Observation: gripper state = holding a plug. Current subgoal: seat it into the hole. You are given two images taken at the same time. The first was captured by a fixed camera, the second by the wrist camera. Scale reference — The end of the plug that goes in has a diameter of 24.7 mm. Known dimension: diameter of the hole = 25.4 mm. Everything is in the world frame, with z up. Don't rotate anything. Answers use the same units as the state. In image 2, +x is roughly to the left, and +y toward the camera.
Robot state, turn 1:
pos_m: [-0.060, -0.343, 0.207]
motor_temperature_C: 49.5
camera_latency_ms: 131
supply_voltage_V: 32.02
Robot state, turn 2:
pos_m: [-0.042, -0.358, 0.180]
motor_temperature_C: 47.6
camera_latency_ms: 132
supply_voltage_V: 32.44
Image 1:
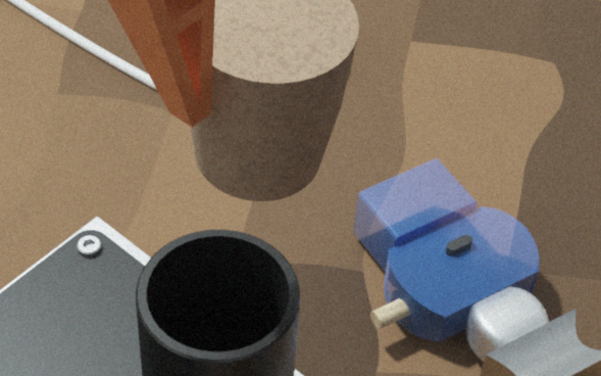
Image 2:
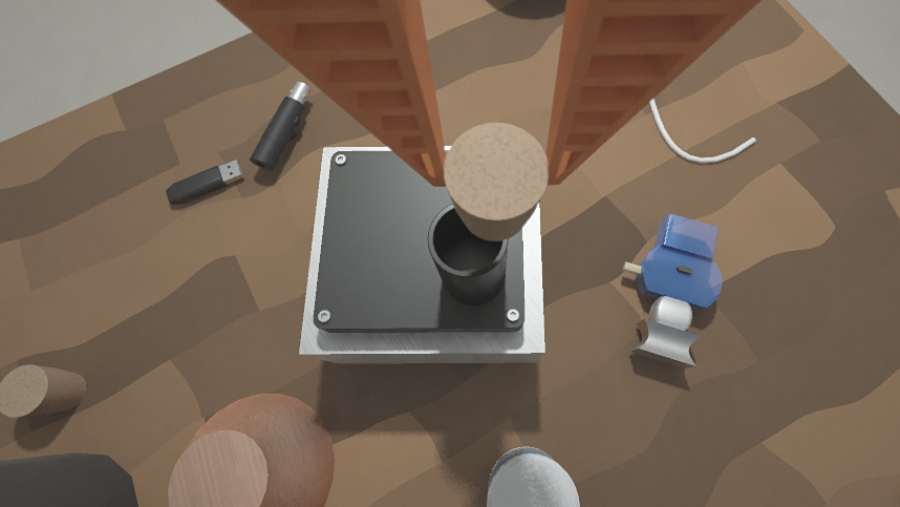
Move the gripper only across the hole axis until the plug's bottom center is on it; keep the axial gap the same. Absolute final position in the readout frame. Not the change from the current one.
[-0.032, -0.358, 0.180]

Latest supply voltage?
32.44 V

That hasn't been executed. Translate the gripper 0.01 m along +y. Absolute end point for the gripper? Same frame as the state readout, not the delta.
[-0.042, -0.348, 0.180]
